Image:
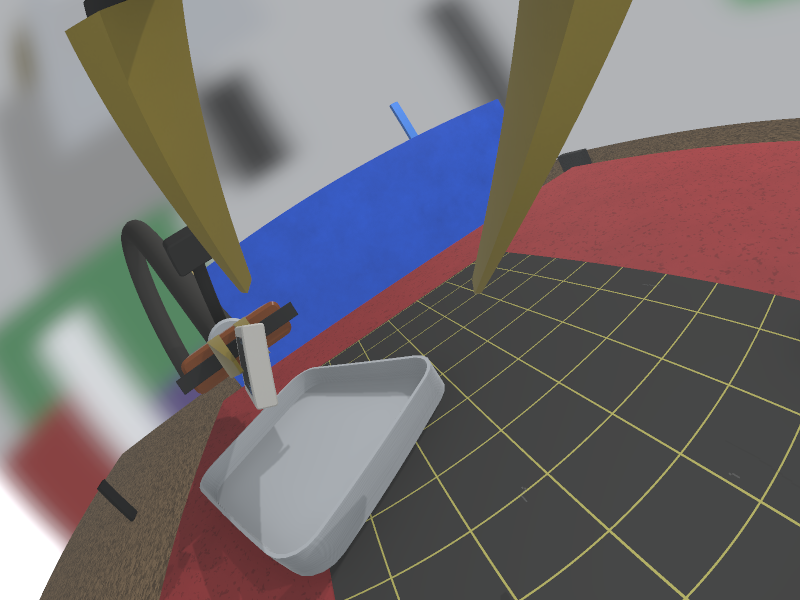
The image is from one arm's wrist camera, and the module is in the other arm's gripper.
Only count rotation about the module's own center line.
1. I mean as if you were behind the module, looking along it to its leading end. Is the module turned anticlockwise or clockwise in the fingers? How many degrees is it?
anticlockwise, 25°
